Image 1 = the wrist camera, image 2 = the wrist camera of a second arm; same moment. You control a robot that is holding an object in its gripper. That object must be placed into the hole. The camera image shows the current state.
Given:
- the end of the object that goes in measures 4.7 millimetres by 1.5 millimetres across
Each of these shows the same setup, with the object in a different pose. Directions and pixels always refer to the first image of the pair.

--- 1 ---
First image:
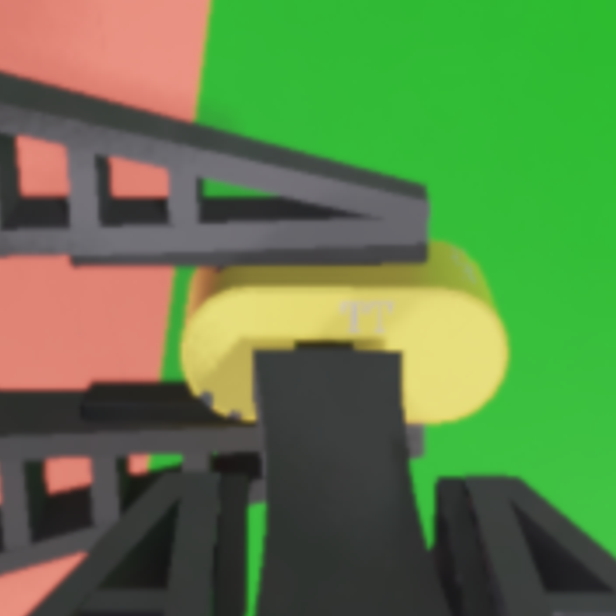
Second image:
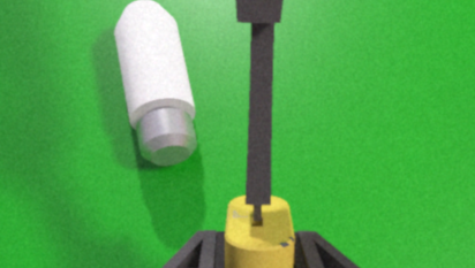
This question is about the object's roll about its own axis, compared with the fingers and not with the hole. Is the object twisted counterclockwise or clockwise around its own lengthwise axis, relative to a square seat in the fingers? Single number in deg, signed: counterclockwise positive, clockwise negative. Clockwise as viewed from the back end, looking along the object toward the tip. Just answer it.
0.0
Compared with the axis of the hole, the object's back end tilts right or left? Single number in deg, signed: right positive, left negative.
0.0
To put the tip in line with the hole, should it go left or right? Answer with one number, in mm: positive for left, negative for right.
0.0
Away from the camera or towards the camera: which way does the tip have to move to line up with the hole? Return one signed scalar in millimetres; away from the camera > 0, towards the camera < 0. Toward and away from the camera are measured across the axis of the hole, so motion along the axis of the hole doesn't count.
0.0
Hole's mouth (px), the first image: (325, 352)

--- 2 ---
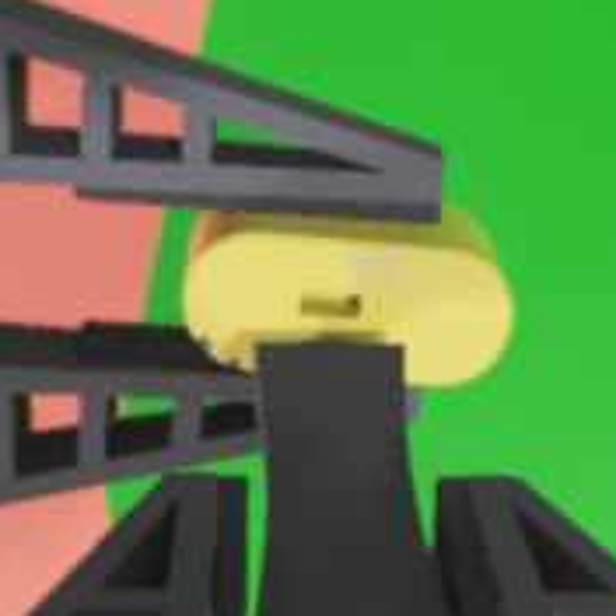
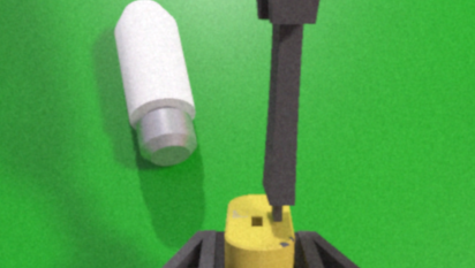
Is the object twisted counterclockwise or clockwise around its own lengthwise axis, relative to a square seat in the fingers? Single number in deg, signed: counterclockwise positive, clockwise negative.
0.0
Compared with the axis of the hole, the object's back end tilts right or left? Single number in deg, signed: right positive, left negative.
-0.1
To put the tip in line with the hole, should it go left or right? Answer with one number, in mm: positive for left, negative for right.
-0.6
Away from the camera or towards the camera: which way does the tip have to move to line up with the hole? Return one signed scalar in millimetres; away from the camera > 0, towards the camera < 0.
-3.7
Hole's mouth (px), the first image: (330, 305)

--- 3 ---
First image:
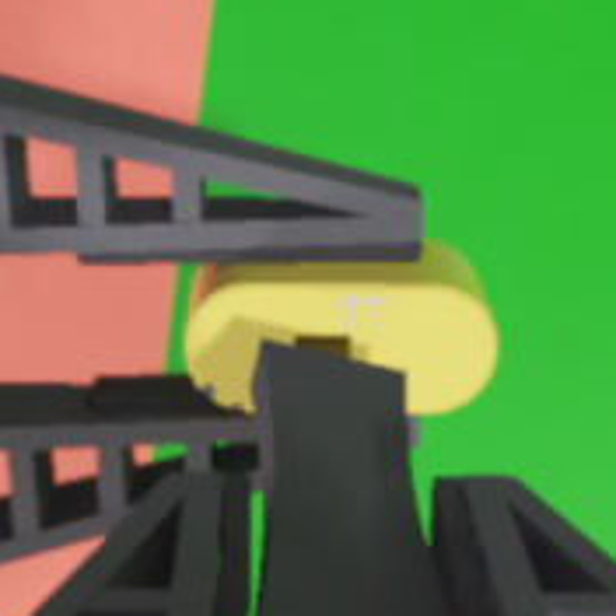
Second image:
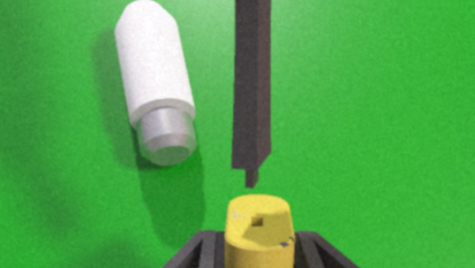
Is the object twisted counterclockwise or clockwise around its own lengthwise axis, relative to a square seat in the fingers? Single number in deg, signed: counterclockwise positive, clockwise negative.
-12.7
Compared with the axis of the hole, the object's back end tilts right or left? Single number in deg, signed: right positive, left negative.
0.0
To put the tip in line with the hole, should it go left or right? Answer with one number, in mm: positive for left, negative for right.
0.2
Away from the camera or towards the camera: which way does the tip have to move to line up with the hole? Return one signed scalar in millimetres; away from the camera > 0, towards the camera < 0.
1.1
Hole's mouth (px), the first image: (323, 345)

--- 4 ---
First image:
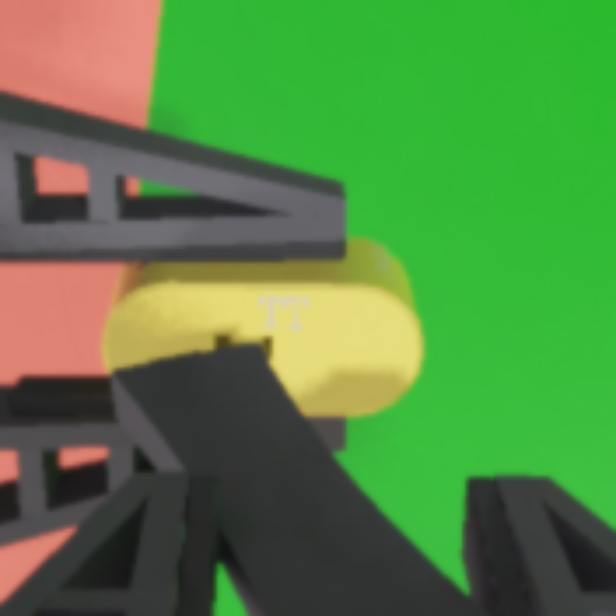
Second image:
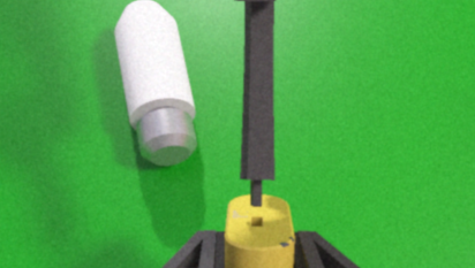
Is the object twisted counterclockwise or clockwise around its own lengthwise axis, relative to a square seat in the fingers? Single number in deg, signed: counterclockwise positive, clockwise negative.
6.5
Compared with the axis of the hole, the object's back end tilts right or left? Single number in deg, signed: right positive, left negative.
16.1
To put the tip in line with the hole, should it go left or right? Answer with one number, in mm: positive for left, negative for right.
-6.0
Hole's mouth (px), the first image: (243, 347)

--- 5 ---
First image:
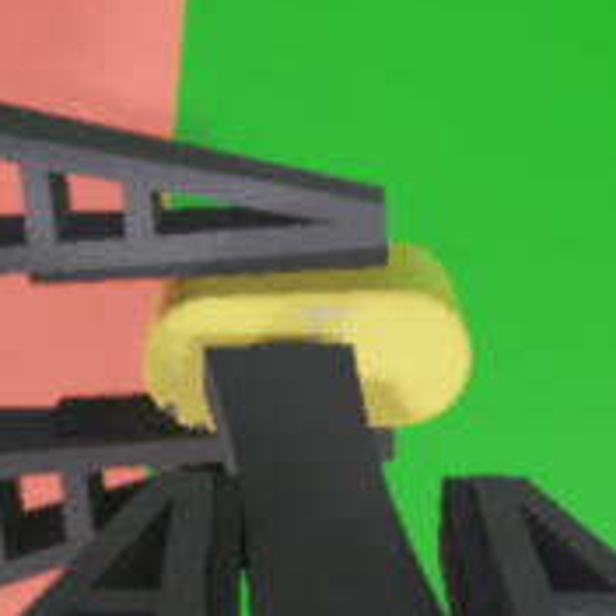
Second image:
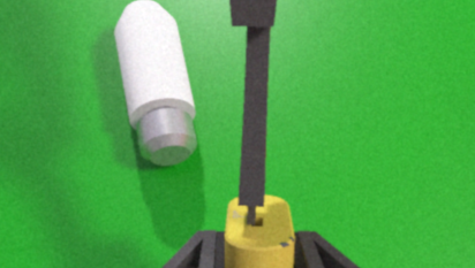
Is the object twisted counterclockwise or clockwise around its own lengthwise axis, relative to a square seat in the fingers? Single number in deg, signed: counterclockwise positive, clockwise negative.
0.0
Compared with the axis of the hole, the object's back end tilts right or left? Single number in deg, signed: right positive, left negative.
4.9
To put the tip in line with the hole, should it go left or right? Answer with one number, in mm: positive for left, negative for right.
-1.2
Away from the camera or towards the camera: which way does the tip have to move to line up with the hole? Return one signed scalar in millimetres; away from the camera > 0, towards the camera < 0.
1.1
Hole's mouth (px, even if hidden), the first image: (287, 359)
